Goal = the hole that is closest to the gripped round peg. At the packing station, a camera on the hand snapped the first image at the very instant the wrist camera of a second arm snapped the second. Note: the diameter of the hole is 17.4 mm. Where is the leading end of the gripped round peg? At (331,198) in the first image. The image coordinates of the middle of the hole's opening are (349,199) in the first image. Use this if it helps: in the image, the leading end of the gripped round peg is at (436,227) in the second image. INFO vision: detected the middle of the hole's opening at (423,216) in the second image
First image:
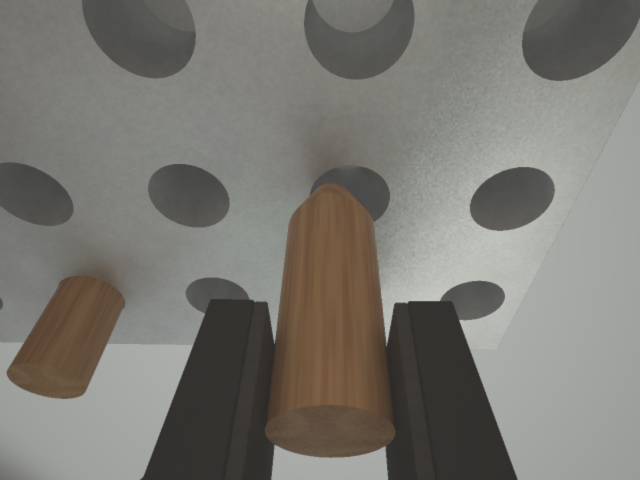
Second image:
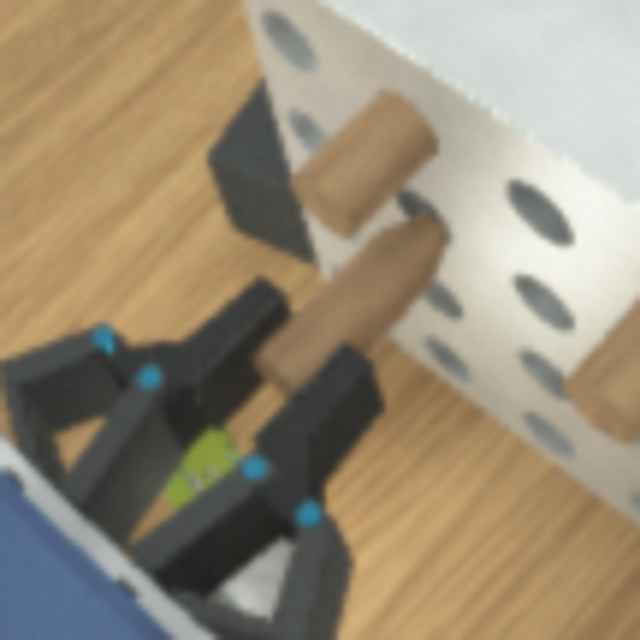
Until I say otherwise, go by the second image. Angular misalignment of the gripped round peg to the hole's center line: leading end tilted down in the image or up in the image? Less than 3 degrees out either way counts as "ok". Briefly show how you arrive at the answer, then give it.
Leading end at (436,227)
30 mm back along its center line: (344,321)
If it were straight, that would be at (344,321)
The difference has a component of 0.0 px down in the image
At about 4.68 px/mm, that's 0.0 / 4.68 = 0.0 mm
Its back end leans asin(0.0 / 30) = 0° that way
So: ok
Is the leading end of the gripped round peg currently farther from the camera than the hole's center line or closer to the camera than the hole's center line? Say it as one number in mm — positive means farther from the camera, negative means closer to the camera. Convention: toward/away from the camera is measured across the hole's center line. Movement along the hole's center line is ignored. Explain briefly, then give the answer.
The second image: leading end at (436,227), hole at (423,216)
The first image: leading end at (331,198), hole at (349,199)
Let g be the gap along the axis, d the offset away from the second image's camera, and s the offset downward in the second image
s ≈ 3.6 mm
In the second image it looks -0.4 mm out along the axis: 0.94 g + 0.35 d = -0.4
In the first image it looks -0.4 mm out along the axis: 0.62 g - 0.68 d - 0.4 s = -0.4
Solving: g = 0.1 mm, d = -1.4 mm
So: -1.4
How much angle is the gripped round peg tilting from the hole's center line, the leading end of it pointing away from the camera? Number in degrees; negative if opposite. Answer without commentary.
0
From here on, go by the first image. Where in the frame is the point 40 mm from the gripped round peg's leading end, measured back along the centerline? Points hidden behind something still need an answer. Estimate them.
(330,367)
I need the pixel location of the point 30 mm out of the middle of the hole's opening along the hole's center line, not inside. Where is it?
(354,312)
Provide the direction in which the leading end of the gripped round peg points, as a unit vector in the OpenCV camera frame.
[0.02, -0.70, 0.72]
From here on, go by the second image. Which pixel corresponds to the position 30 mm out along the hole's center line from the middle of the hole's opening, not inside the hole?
(331,310)
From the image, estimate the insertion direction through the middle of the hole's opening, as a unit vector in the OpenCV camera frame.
[0.62, -0.68, 0.39]
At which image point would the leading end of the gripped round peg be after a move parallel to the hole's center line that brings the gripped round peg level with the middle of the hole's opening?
(436,227)
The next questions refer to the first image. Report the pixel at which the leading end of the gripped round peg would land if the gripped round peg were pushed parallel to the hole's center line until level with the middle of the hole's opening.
(331,198)
